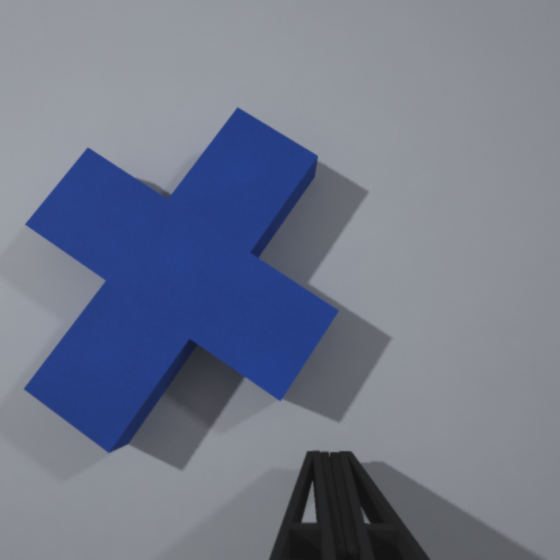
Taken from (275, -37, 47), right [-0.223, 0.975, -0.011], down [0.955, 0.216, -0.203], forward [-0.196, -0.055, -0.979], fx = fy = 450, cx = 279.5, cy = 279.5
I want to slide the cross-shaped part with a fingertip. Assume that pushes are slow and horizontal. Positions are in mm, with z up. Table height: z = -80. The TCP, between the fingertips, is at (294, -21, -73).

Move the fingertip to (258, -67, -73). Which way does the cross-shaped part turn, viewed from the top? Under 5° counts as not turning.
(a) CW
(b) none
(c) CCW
b

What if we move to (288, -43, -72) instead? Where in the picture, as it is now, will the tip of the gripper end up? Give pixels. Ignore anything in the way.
(249, 418)
